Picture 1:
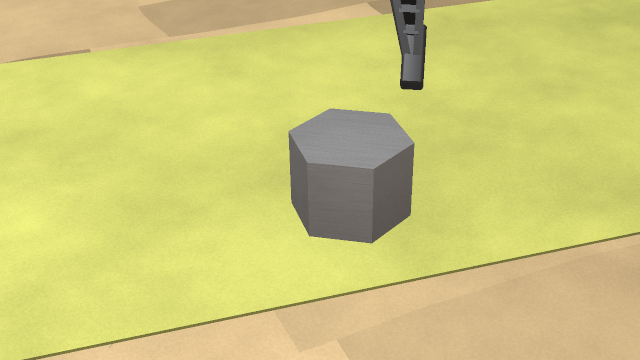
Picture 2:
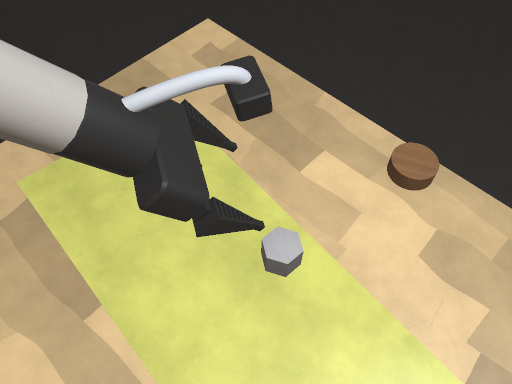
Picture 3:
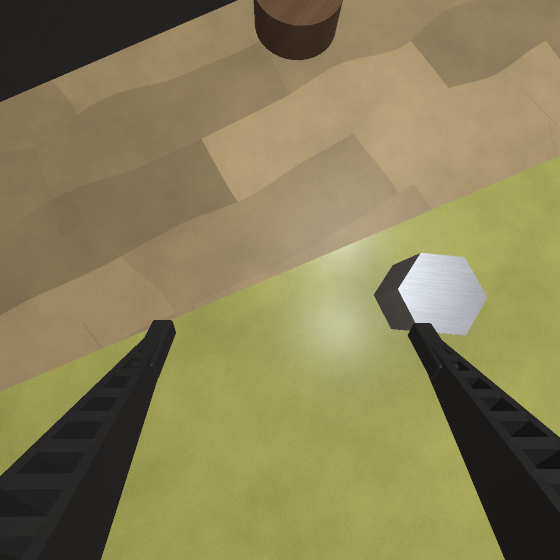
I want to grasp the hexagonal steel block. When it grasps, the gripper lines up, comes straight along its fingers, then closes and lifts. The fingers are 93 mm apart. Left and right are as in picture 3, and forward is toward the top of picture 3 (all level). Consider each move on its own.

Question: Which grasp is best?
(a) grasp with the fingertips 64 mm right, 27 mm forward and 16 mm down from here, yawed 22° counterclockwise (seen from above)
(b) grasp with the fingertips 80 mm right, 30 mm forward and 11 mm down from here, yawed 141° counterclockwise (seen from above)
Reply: (a)
